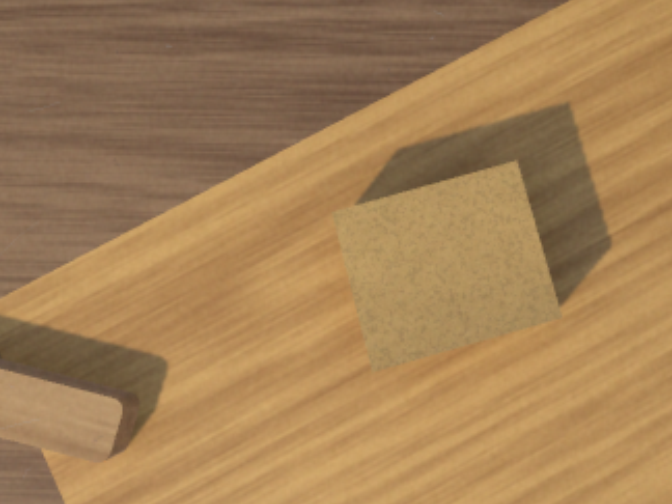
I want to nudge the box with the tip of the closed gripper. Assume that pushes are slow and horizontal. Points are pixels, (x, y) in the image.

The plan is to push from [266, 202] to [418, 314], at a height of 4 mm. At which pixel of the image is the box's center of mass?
[447, 265]

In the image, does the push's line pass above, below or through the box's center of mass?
Below it

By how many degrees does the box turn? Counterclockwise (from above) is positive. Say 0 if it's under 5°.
22
